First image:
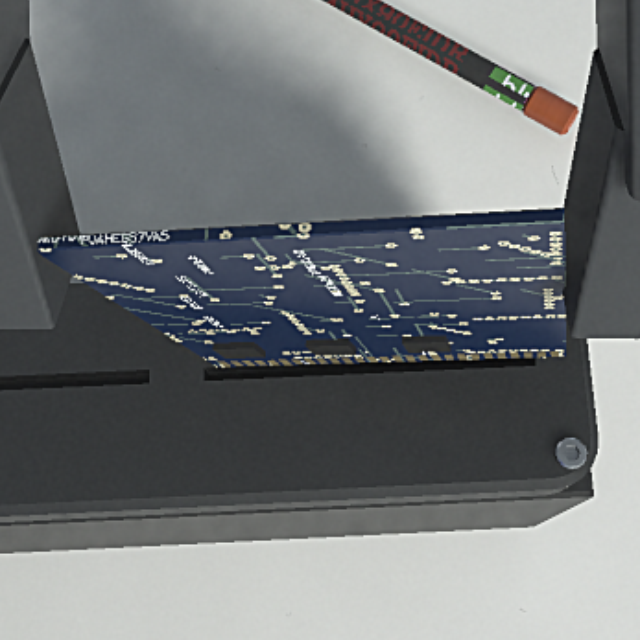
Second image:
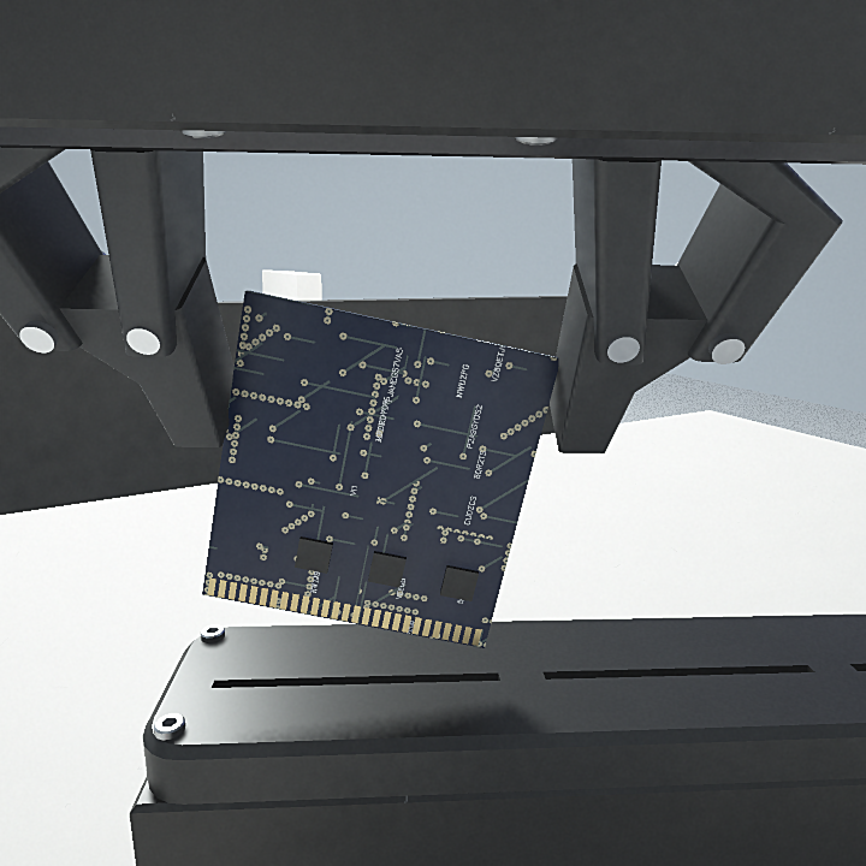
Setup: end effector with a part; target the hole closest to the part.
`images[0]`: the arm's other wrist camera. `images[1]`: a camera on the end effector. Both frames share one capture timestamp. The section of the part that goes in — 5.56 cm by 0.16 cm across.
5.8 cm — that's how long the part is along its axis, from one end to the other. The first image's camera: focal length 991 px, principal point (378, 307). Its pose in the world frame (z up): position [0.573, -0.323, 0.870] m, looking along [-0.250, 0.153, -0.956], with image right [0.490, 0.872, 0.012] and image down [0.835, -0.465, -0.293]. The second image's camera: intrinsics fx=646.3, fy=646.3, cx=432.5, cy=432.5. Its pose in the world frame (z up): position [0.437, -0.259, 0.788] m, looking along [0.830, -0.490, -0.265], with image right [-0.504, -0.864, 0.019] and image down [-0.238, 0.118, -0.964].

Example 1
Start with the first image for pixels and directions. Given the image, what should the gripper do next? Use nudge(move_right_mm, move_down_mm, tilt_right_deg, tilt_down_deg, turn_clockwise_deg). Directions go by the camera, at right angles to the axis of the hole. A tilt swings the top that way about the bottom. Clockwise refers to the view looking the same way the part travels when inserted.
nudge(-2.5, -1.5, 11, -1, -4)
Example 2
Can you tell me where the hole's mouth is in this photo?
(370, 366)
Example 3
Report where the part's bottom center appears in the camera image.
(386, 357)
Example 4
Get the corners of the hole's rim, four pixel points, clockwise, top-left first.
(203, 367), (534, 352), (536, 365), (203, 381)
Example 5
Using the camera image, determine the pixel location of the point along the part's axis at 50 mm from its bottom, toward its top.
(307, 256)
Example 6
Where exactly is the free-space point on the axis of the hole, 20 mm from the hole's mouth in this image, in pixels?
(370, 335)
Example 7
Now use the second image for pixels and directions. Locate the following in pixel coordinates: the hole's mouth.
(358, 680)
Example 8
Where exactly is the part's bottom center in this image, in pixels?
(345, 620)
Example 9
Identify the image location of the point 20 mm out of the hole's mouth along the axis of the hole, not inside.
(356, 589)
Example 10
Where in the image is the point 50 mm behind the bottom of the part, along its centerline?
(395, 371)
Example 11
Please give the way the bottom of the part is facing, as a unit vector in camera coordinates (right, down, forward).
[-0.21, 0.95, 0.24]
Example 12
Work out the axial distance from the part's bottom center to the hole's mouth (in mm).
12.5 mm
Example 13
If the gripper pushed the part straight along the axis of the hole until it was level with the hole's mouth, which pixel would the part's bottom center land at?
(346, 675)
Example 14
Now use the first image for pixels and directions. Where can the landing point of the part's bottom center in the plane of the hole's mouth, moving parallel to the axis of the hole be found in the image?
(384, 375)
